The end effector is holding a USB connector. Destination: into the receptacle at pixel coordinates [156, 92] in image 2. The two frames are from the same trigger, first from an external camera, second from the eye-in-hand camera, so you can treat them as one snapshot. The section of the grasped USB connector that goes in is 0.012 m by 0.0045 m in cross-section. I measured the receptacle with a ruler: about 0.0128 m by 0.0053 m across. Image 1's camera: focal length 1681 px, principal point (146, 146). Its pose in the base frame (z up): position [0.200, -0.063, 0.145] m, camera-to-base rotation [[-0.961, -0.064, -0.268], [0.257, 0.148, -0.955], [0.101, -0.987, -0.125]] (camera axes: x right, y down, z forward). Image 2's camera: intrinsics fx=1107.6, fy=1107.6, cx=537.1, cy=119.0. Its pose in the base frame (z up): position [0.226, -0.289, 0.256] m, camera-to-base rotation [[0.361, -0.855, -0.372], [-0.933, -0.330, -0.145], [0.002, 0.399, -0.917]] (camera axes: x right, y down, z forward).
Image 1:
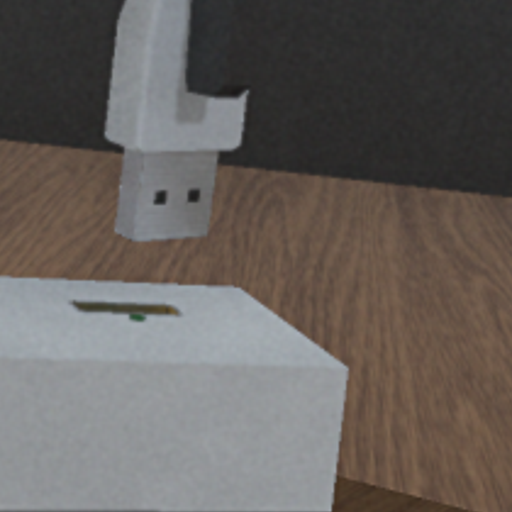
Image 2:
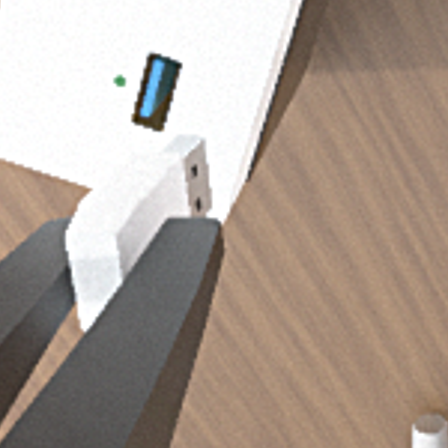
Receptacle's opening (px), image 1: (126, 308)
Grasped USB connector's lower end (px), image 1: (161, 235)
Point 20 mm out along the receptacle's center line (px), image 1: (142, 147)
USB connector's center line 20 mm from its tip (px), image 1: (180, 82)
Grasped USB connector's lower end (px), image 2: (195, 171)
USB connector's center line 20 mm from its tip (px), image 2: (141, 233)
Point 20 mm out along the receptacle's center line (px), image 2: (109, 148)
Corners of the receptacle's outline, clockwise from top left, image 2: (148, 50), (183, 62), (163, 134), (129, 122)
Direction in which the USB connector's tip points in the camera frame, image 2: [0.07, -0.37, 0.93]
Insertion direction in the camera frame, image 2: [0.00, -0.40, 0.92]
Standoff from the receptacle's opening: 7.5 mm
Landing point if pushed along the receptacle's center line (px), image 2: (209, 149)
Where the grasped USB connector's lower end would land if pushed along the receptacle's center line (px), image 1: (155, 292)

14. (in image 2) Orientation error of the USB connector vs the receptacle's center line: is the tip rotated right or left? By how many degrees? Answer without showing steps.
4.2 degrees right

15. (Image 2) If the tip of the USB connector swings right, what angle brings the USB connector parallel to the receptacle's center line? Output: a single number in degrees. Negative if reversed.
-4.2

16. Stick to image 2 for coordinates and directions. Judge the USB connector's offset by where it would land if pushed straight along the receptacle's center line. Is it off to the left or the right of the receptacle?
right

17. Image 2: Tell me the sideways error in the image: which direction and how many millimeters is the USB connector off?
Right, 6.9 mm

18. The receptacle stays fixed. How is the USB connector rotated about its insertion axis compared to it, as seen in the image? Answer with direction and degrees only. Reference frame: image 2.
counterclockwise 21.3 degrees

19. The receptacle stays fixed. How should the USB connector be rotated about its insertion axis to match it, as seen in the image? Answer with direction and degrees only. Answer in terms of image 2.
clockwise 21.3 degrees

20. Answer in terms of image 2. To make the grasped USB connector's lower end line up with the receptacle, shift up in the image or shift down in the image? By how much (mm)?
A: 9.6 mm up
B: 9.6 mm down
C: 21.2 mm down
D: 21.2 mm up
A

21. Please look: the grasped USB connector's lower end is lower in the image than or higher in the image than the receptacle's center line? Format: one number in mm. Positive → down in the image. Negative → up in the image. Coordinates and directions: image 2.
9.6
